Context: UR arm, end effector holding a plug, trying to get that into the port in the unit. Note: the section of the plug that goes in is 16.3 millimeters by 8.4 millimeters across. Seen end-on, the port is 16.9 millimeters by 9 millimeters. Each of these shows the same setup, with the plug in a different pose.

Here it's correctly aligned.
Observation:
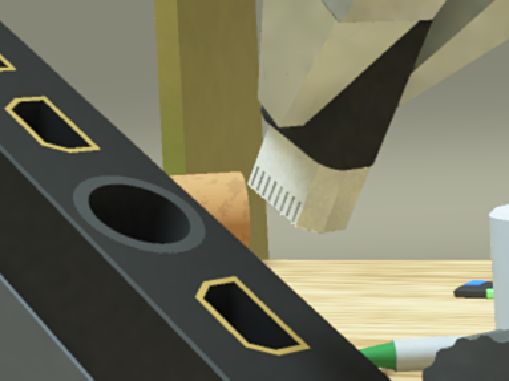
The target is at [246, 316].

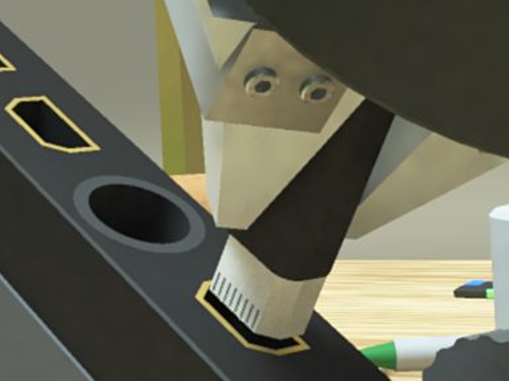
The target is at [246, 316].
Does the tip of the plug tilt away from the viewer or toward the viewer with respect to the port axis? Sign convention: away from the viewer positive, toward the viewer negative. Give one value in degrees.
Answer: 0.0
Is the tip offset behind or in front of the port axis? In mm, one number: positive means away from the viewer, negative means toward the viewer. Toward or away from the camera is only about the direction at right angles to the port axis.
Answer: -0.1
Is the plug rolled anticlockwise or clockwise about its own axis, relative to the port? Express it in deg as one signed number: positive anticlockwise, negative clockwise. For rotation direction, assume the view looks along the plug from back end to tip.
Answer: 0.0
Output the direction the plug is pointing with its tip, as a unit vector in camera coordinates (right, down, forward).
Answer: [-0.27, 0.87, 0.41]
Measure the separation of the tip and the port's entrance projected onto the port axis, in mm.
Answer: 1.8

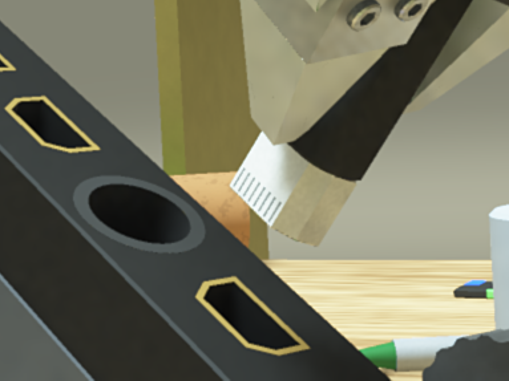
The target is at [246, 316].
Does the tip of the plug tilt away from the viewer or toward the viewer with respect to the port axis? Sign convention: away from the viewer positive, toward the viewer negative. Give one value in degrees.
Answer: -12.5
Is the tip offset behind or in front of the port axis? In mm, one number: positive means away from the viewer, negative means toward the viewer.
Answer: -3.8
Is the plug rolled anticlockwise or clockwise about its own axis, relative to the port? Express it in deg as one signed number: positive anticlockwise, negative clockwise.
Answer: -7.6
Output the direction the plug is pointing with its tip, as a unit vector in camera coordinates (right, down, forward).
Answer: [-0.48, 0.85, 0.22]
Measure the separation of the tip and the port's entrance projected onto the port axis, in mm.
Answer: 20.5

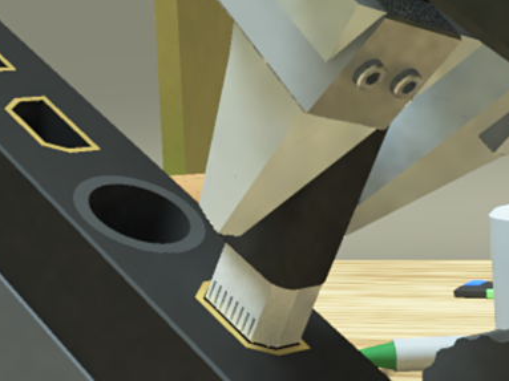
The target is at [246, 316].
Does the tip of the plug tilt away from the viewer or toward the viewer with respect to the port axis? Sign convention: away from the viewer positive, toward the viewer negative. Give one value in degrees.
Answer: 0.0
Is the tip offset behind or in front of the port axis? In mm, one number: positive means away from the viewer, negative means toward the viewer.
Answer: 0.0
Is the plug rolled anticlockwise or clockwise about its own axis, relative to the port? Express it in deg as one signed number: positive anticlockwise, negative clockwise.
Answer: 0.0
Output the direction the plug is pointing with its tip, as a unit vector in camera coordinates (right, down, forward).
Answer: [-0.27, 0.87, 0.41]
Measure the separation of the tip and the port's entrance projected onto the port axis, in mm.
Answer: 0.2

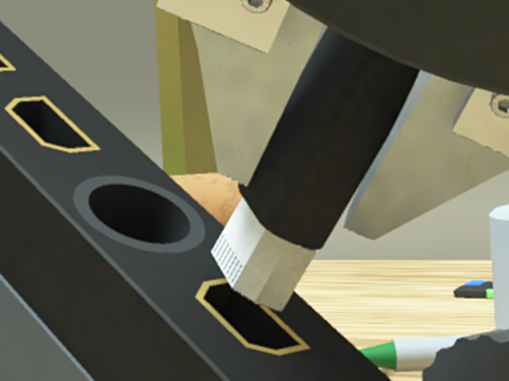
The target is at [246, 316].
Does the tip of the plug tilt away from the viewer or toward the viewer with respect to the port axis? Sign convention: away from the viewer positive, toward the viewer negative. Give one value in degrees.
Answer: -10.8
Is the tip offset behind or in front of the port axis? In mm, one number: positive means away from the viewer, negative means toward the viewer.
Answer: 4.6
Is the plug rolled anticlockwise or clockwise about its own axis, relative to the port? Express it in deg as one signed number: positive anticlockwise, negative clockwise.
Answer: -24.7
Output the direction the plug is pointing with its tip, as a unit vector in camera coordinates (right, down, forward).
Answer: [-0.45, 0.86, 0.25]
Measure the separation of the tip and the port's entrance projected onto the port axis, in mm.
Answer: 3.5

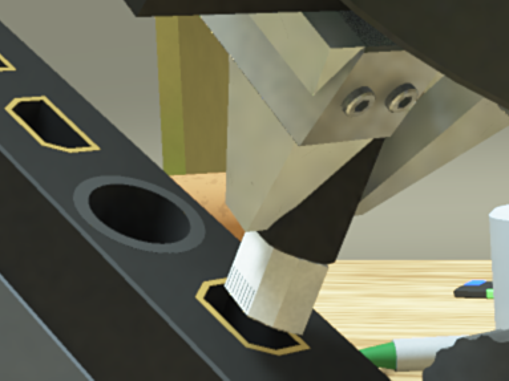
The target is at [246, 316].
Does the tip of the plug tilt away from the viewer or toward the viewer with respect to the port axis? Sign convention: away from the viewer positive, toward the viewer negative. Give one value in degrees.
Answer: -15.0
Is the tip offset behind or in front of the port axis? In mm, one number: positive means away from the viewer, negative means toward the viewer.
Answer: -4.9
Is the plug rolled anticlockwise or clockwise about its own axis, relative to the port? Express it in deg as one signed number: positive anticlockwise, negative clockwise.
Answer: -26.6
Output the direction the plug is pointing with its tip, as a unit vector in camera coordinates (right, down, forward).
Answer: [-0.34, 0.93, 0.16]
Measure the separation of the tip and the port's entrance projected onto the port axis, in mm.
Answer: 5.2

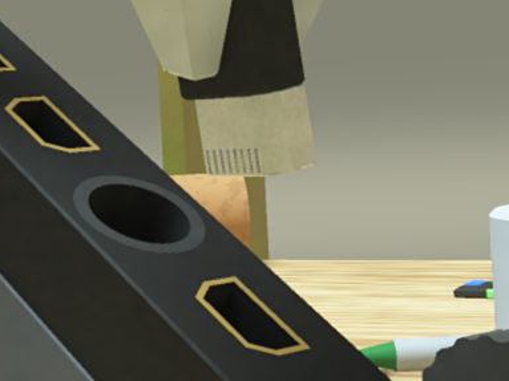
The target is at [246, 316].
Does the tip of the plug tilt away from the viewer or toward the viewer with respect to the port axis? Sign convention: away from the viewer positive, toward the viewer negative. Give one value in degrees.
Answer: -16.2
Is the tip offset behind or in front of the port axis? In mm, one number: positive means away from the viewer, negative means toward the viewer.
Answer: -10.8
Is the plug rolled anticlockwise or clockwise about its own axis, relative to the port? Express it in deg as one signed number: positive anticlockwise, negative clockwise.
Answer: 3.8
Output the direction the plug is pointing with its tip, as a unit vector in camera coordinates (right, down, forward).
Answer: [0.16, 0.98, 0.05]
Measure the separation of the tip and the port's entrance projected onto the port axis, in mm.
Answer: 29.7
